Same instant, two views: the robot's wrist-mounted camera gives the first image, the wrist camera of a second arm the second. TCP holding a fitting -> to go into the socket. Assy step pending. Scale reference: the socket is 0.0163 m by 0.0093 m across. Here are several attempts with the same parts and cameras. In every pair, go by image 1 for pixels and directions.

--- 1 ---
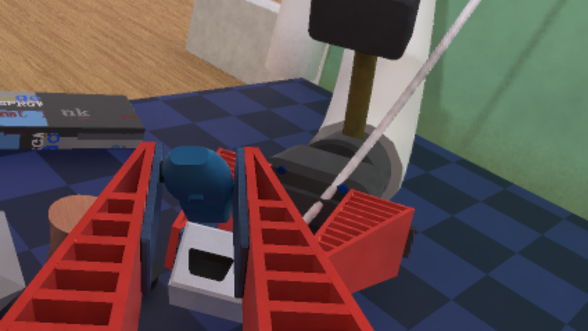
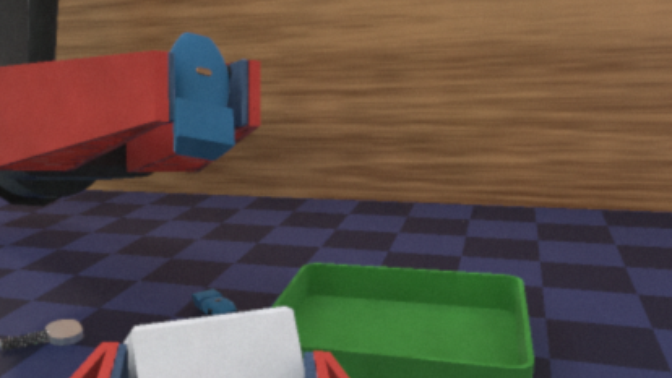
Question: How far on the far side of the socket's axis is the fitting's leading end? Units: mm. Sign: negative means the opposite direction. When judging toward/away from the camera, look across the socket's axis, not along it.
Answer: -0.8
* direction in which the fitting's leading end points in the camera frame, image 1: [0.15, 0.53, 0.84]

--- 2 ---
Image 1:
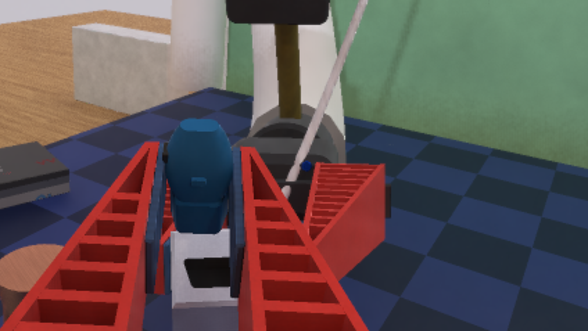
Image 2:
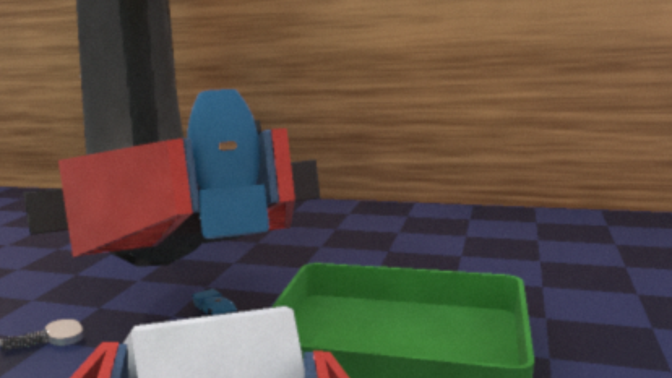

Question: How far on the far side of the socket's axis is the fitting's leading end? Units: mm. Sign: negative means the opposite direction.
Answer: 5.3
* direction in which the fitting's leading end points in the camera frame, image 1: [-0.01, 0.81, 0.59]
